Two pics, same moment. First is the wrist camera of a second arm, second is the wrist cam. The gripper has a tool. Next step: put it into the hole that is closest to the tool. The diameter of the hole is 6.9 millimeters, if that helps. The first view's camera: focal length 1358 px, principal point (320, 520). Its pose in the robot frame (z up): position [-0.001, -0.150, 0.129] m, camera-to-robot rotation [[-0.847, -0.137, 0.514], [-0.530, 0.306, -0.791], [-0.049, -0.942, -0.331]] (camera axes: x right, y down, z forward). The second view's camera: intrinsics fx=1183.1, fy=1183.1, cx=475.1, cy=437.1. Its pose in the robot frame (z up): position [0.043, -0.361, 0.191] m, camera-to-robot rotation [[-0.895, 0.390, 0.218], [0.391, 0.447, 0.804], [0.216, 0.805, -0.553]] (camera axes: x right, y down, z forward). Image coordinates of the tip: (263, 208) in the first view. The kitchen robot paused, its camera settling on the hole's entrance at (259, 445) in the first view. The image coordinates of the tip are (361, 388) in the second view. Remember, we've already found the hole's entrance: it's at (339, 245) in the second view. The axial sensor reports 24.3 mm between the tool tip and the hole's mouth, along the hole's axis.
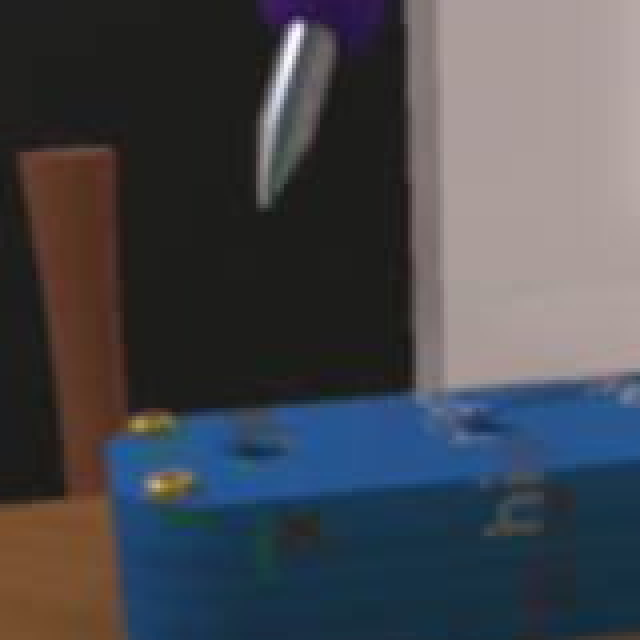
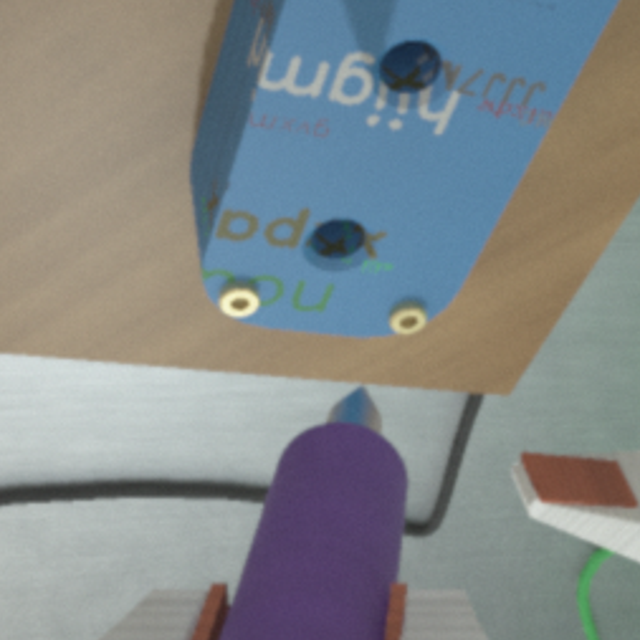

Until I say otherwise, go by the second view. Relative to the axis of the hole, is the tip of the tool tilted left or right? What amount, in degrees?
right, 9°

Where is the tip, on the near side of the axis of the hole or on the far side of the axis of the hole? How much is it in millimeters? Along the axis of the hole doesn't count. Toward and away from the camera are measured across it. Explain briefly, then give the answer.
The second view: tip at (361, 388), hole at (339, 245)
The first view: tip at (263, 208), hole at (259, 445)
Let g be the gap along the axis, d the offset away from the second view's camera, and s the offset to the right in the second view
s ≈ -0.9 mm
In the second view it looks 15.4 mm out along the axis: 0.72 g + 0.69 d = 15.4
In the first view it looks 24.0 mm out along the axis: 0.96 g - 0.15 d - 0.23 s = 24.0
Solving: g = 24.3 mm, d = -3.0 mm
Answer: near side, 3.0 mm

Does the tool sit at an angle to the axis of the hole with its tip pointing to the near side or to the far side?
far side
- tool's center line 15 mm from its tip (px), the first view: (301, 72)
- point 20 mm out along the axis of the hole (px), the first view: (246, 255)
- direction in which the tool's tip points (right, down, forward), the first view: [-0.26, 0.96, -0.12]
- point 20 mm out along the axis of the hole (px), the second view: (366, 373)
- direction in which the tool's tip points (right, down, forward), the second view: [0.00, -0.44, 0.90]
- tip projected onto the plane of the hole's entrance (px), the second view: (328, 229)
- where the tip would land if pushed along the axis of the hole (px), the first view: (277, 438)

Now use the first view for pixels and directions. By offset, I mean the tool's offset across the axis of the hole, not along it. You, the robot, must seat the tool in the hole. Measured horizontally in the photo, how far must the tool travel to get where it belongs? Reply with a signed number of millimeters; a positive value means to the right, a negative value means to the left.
-2.0 mm
